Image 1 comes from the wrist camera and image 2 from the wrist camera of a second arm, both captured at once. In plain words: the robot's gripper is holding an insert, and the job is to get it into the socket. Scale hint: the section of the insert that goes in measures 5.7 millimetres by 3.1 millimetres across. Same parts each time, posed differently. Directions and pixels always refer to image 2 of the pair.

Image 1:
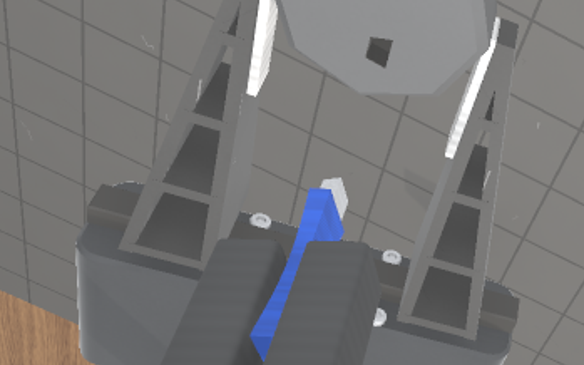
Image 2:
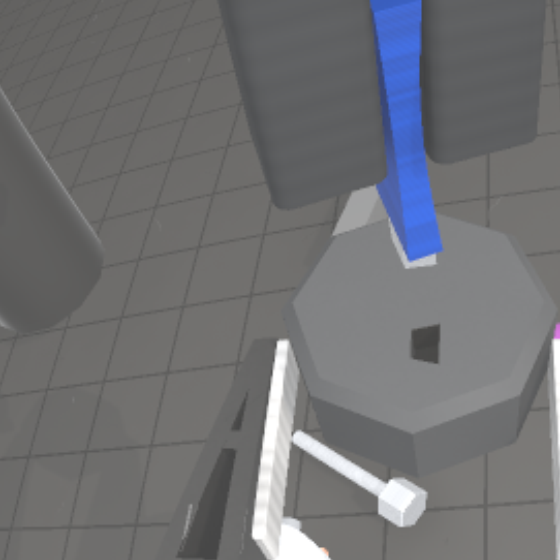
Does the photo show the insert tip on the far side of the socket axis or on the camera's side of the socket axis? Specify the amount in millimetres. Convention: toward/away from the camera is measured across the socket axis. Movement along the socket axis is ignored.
8 mm to the camera's side
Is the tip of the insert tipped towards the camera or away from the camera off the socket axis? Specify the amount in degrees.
3° away
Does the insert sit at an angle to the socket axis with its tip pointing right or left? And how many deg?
2° right
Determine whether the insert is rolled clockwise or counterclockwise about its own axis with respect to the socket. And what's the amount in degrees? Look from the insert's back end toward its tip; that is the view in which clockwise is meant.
22° counterclockwise
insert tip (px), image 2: [412, 249]
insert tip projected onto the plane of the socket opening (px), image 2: [426, 395]

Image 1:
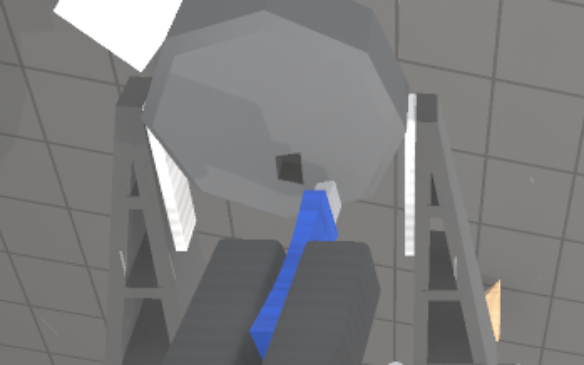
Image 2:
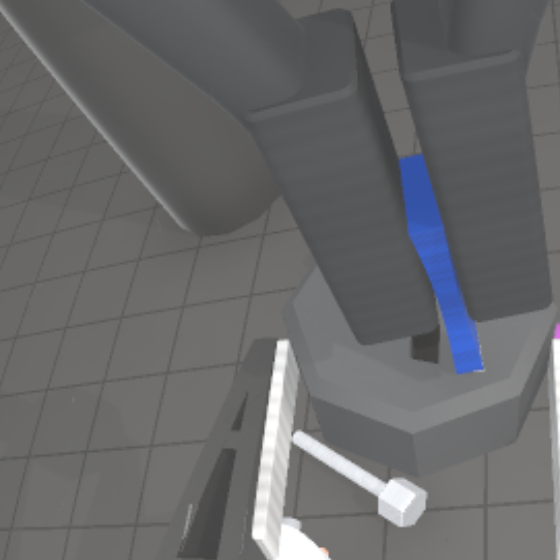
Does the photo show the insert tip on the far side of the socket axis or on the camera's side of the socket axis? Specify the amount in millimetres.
4 mm to the camera's side
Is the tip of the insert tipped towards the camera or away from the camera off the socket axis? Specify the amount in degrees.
3° away
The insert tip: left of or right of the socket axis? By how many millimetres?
6 mm right
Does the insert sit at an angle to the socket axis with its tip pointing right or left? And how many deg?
8° right
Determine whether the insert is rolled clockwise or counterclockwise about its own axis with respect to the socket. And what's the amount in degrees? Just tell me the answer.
8° counterclockwise
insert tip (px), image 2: [470, 357]
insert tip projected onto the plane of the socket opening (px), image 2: [470, 364]

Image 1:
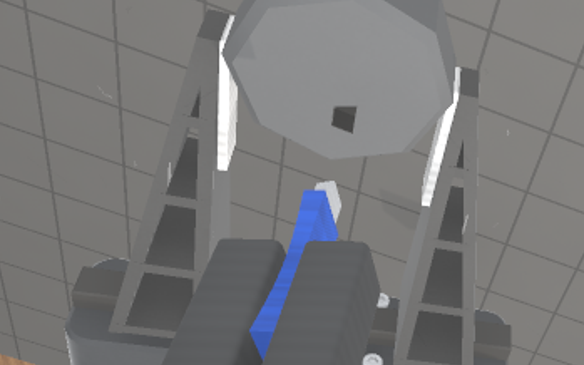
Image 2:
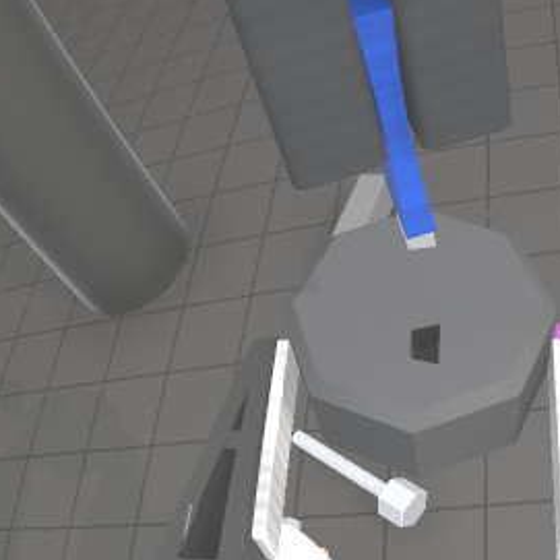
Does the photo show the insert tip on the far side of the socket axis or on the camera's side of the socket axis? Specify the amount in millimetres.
1 mm to the far side
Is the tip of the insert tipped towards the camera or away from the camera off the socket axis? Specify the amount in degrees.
1° towards
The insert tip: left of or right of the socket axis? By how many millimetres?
0 mm
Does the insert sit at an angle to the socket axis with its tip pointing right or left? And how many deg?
6° right
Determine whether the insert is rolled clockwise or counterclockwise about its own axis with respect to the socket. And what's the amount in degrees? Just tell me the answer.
18° counterclockwise
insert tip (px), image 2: [417, 234]
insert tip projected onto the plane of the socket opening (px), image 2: [425, 336]

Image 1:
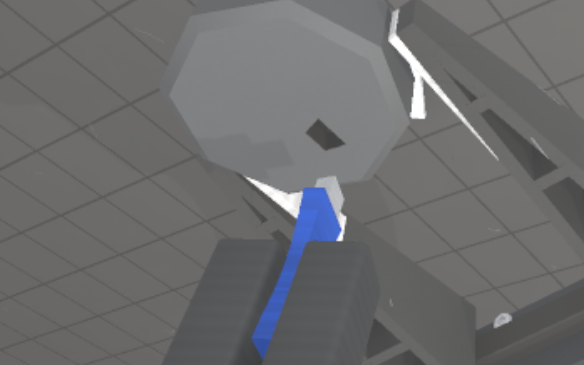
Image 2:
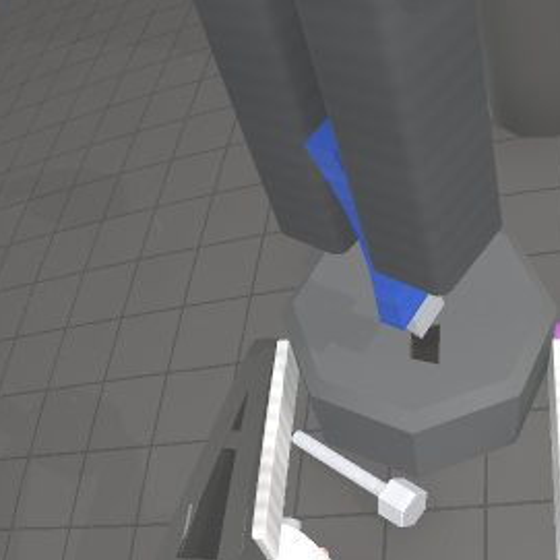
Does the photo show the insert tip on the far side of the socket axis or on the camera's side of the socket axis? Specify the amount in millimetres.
3 mm to the camera's side
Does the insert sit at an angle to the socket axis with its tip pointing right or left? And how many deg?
9° right
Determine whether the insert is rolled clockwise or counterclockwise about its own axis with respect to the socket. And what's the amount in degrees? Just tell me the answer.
29° clockwise
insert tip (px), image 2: [422, 318]
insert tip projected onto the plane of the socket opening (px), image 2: [426, 363]

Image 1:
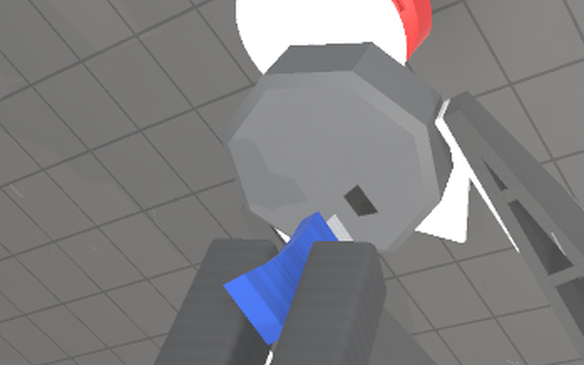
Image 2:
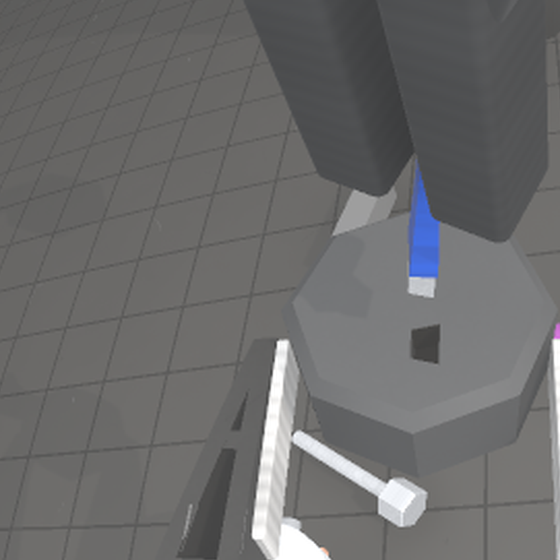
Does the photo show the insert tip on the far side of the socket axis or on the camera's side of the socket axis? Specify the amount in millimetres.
1 mm to the far side
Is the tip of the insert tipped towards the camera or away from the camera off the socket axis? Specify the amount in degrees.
12° towards
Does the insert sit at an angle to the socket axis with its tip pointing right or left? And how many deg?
7° left
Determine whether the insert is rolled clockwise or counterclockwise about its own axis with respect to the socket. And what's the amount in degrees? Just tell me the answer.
3° counterclockwise
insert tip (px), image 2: [420, 283]
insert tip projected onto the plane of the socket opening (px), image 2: [424, 336]
